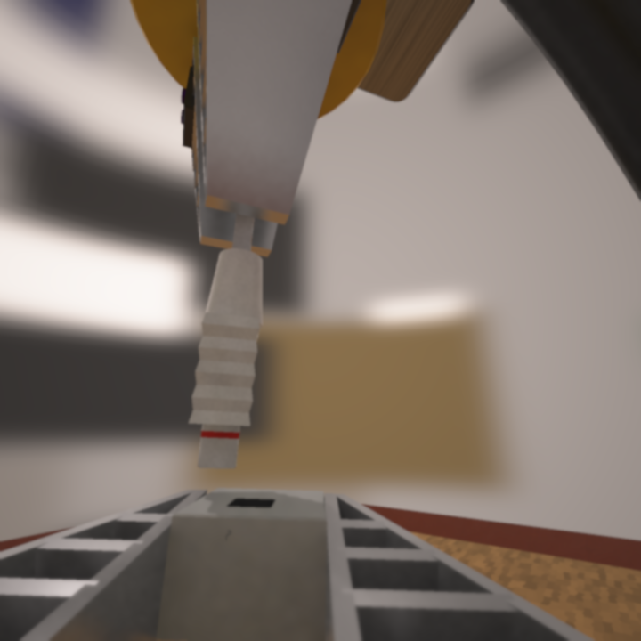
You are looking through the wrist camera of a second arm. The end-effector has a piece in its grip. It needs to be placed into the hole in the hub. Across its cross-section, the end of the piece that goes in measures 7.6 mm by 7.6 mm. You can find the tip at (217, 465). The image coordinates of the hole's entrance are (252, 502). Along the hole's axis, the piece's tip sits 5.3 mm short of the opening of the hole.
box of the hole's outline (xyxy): [225, 498, 276, 508]
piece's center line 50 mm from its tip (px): (242, 244)
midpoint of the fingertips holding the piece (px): (241, 230)
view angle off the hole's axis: 79.4°
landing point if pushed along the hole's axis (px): (215, 492)
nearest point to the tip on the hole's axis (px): (254, 471)

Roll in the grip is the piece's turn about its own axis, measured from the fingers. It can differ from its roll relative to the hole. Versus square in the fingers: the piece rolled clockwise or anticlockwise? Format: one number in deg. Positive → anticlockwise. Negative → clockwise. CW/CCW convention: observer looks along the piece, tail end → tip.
-9.6

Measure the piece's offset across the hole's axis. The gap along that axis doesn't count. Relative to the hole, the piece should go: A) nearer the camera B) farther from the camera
A

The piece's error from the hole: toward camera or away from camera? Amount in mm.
Away from camera, 10 mm.

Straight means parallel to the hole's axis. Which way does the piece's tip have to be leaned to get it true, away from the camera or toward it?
Toward

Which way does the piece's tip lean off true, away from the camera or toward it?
Away

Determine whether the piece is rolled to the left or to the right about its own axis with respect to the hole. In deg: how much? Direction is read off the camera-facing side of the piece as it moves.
right, 11.7°

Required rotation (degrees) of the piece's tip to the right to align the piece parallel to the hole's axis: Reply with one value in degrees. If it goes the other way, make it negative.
1.0

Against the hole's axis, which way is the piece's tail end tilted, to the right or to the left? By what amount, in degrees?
right, 1.0°
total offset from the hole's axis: 13 mm
